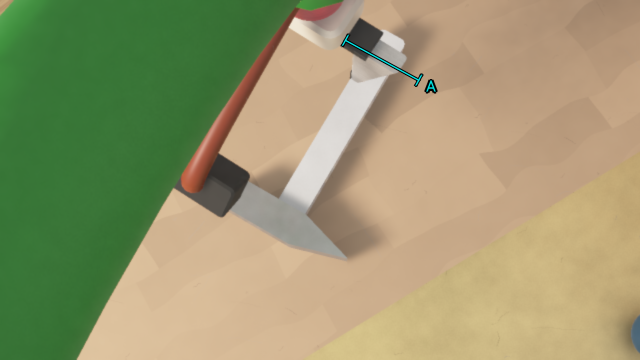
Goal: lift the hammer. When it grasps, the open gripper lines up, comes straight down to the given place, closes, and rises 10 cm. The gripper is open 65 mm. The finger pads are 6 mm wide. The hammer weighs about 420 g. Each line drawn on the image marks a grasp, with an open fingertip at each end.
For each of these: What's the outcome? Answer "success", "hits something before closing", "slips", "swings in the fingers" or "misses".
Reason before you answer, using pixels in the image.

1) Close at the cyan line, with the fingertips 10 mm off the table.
Open fingertips: (345, 40) and (418, 80)
Way in: clear.
The fingers overlap it by 9 mm from their tips.
Width at the pads: 22 mm
Once gripped, the pads press on it head-on.
Weight: about 420 g
Center of mass: (285, 211), 140 mm horizontally from the middle of where it's gripped
That's more twist than the pads can resist.
Answer: swings in the fingers
